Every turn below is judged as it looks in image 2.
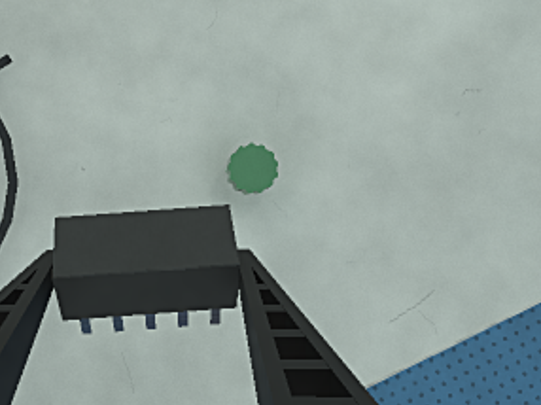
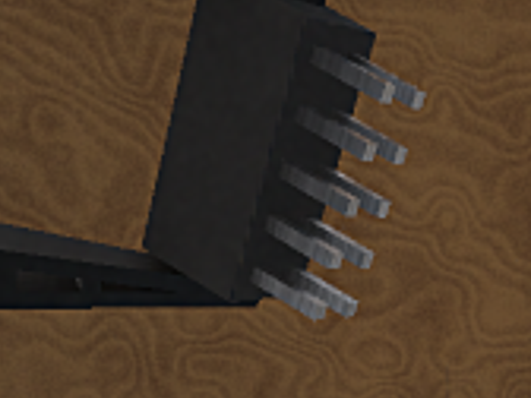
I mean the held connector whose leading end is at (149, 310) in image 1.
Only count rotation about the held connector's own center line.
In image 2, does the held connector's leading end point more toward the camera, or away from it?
Toward
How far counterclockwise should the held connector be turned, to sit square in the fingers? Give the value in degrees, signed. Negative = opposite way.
5
